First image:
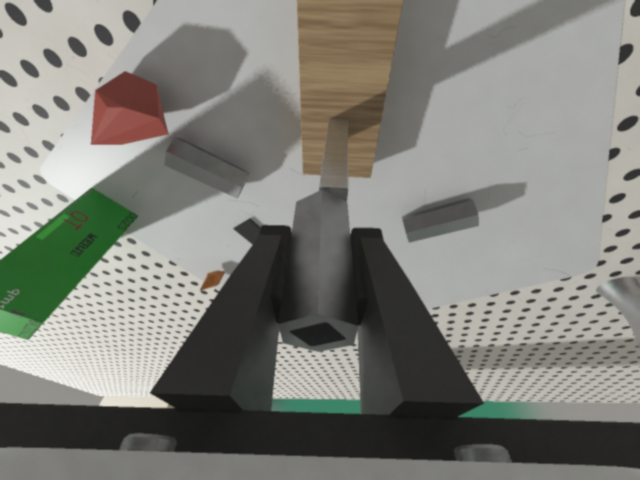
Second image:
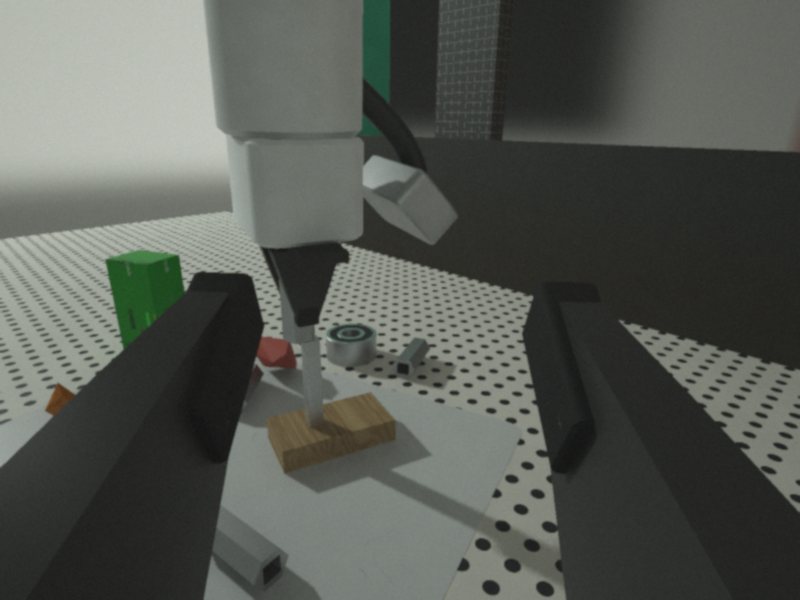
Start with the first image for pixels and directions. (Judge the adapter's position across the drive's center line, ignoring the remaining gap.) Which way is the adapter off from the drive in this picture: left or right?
left

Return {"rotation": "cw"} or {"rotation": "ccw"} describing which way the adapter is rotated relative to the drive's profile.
{"rotation": "ccw"}

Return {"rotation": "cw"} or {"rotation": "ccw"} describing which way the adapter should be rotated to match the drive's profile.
{"rotation": "cw"}

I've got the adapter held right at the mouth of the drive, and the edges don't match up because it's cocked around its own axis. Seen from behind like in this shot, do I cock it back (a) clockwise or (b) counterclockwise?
a

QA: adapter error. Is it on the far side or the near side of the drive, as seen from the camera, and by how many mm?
Far side, 6 mm

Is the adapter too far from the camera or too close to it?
Too far from the camera, by 6 mm.

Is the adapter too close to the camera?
No.

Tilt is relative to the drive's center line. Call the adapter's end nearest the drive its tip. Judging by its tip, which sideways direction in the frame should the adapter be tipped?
Right

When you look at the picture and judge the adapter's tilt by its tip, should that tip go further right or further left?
The tip should go further right.
